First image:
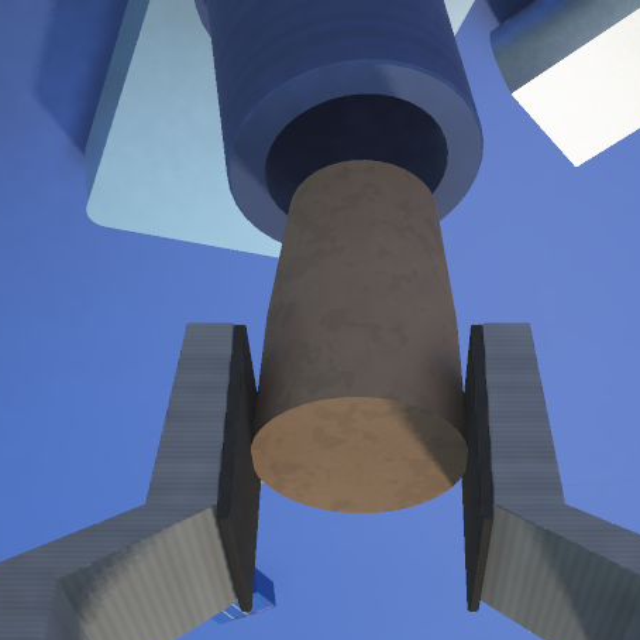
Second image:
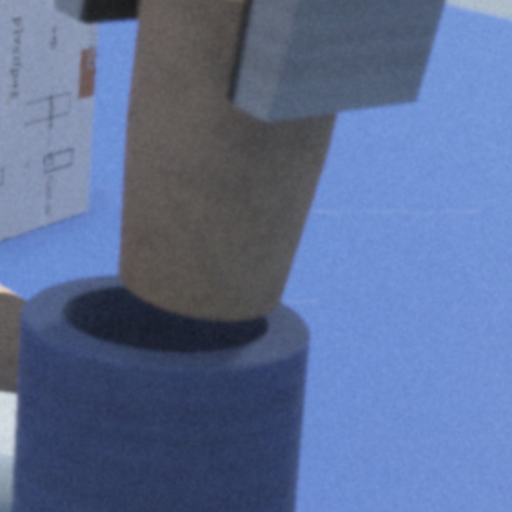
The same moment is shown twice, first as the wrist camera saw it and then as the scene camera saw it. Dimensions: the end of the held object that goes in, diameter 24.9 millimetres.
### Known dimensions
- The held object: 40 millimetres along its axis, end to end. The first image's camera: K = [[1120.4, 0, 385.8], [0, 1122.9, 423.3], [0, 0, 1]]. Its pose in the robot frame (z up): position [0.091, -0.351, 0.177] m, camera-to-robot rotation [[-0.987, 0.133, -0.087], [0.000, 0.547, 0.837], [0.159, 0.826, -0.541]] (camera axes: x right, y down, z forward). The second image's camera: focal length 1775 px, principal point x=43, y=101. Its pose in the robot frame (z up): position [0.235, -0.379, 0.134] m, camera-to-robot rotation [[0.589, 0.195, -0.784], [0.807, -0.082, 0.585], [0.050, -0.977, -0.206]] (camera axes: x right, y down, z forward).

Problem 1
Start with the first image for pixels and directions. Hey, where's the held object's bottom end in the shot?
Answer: x=363, y=215

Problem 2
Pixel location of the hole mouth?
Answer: x=357, y=167

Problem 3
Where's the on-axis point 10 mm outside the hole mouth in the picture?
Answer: x=368, y=220

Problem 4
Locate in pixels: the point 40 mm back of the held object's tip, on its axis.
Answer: x=359, y=457

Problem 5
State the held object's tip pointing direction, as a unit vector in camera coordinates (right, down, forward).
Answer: [0.00, -0.83, 0.56]

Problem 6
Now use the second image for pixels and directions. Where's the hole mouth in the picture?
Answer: x=165, y=316

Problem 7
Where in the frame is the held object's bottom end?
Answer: x=199, y=281

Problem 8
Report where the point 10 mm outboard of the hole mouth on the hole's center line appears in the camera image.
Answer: x=170, y=239

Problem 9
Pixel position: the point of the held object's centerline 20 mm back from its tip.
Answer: x=226, y=133

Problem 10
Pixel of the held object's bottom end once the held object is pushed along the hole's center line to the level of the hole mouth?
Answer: x=197, y=309

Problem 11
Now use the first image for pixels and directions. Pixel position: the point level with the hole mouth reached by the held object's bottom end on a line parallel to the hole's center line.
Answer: x=359, y=196

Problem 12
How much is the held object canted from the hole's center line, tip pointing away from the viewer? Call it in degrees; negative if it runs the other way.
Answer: 2

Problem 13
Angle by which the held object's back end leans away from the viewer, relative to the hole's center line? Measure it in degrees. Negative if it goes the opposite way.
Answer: -2

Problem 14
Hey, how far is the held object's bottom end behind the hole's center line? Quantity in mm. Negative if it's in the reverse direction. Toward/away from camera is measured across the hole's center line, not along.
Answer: 6

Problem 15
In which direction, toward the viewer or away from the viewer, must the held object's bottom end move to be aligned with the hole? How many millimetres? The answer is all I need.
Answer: Toward, 6 mm

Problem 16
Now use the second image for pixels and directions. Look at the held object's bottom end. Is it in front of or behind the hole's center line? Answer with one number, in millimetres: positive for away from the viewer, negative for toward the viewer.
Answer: 4

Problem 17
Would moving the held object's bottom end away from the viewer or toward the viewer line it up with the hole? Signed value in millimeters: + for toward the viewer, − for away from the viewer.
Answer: 4
